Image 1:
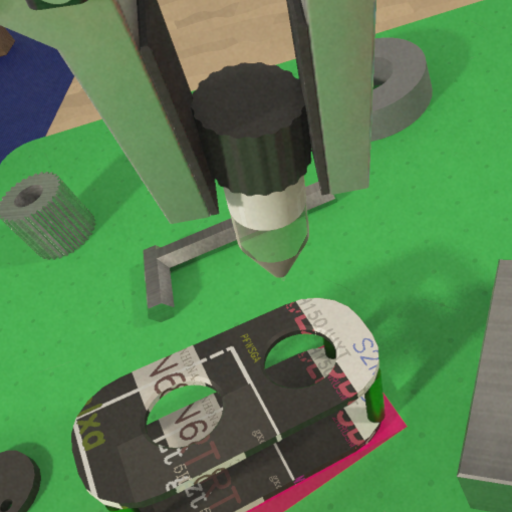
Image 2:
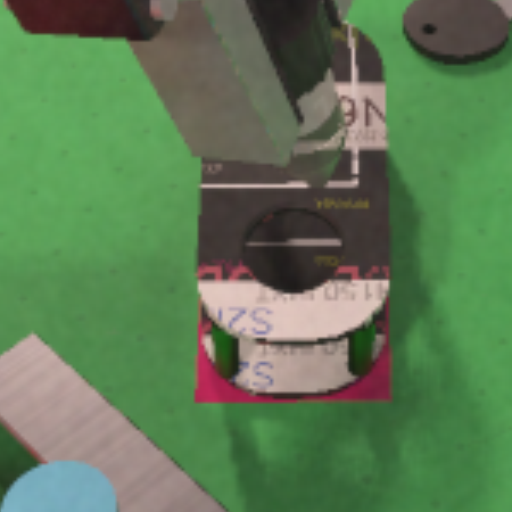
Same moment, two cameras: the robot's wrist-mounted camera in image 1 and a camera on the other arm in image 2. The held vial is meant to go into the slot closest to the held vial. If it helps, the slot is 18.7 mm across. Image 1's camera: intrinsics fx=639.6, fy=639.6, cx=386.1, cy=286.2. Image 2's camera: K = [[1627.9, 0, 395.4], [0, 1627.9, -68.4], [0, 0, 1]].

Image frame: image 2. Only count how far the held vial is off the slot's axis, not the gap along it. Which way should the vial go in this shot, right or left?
It should go left.
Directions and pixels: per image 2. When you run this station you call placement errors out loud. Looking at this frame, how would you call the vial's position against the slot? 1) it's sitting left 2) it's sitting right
2
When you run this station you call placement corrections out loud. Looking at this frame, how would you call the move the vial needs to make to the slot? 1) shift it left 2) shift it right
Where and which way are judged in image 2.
1
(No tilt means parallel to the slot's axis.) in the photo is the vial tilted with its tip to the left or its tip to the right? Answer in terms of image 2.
right
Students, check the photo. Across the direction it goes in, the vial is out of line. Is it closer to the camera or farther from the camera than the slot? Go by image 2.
Closer
